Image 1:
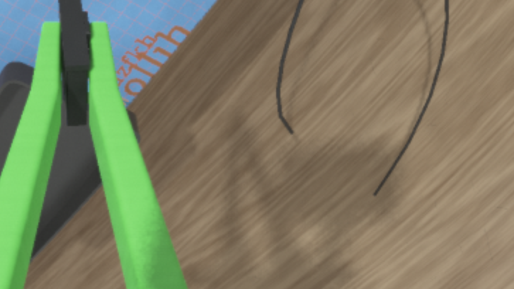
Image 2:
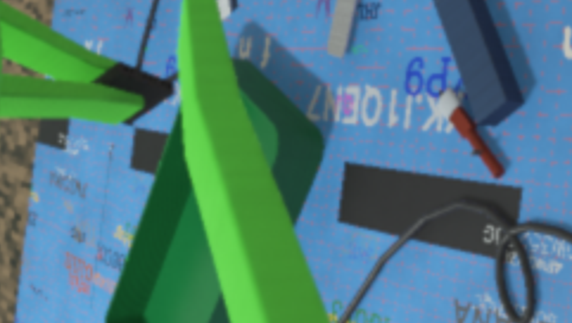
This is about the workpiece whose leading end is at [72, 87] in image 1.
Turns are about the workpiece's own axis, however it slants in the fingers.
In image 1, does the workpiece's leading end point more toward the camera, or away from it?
Away

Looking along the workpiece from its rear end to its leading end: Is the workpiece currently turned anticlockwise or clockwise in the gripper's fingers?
Anticlockwise

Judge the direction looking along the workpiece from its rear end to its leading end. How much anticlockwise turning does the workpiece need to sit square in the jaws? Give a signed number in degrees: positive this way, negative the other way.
-5

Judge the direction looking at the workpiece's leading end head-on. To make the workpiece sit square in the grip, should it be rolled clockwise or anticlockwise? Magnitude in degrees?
Anticlockwise, 5°

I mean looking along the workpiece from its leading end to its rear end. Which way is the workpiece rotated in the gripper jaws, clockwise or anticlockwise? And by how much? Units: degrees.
Clockwise, 5°
